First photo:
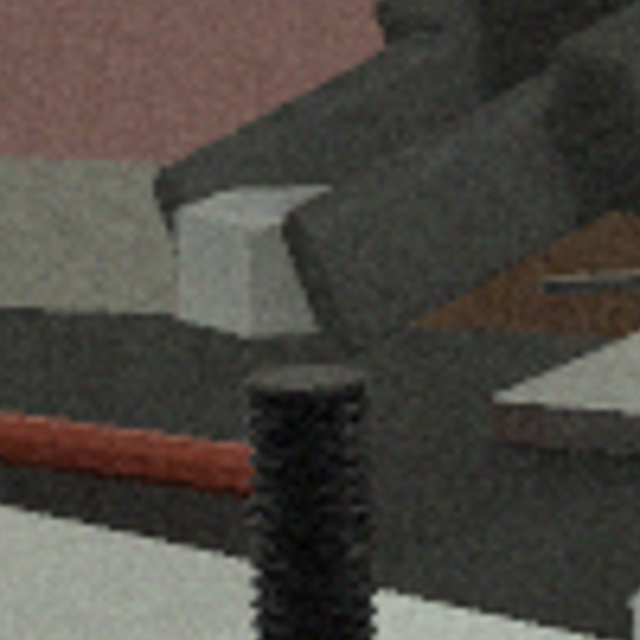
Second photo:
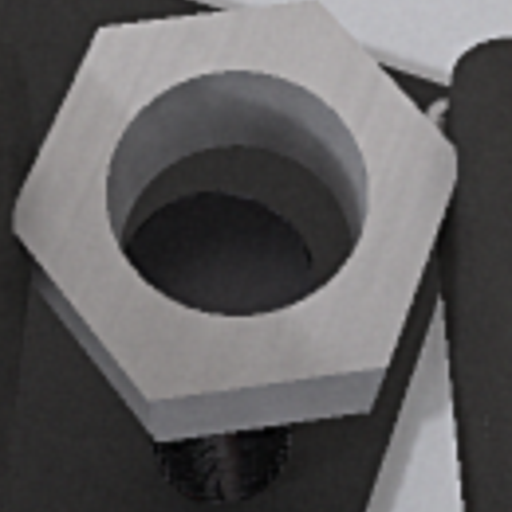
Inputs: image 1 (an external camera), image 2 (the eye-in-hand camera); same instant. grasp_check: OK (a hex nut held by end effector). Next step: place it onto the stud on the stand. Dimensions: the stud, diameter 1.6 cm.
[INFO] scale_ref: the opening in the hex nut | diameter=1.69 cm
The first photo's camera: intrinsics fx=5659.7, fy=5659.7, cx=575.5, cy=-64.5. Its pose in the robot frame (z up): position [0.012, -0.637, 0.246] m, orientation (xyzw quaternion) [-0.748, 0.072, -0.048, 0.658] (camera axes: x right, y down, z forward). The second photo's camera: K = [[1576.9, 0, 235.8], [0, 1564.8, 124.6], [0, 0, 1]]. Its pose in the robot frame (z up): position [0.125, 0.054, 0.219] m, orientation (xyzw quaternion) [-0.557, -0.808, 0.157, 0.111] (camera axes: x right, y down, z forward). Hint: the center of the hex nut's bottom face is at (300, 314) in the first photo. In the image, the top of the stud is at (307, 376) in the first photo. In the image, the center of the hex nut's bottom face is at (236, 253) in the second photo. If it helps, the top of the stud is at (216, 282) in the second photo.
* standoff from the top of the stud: 7.5 mm
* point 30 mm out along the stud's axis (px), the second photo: (212, 138)
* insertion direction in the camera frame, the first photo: [0.02, 0.99, 0.13]
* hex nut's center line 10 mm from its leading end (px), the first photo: (297, 234)
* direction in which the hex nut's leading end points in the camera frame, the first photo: [0.02, 0.99, 0.13]
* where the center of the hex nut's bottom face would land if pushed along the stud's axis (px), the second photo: (236, 282)
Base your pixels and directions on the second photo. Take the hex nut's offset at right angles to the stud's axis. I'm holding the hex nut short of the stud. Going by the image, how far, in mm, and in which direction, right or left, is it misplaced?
1.5 mm, right
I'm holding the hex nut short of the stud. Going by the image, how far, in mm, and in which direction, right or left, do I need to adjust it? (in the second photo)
1.5 mm, left
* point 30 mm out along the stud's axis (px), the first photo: (300, 135)
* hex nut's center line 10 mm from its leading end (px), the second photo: (237, 208)
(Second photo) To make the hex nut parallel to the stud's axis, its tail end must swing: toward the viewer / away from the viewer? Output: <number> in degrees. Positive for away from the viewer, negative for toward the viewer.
0
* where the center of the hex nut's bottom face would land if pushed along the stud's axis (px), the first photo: (302, 374)
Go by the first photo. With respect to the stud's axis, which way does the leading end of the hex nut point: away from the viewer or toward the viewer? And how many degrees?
0°
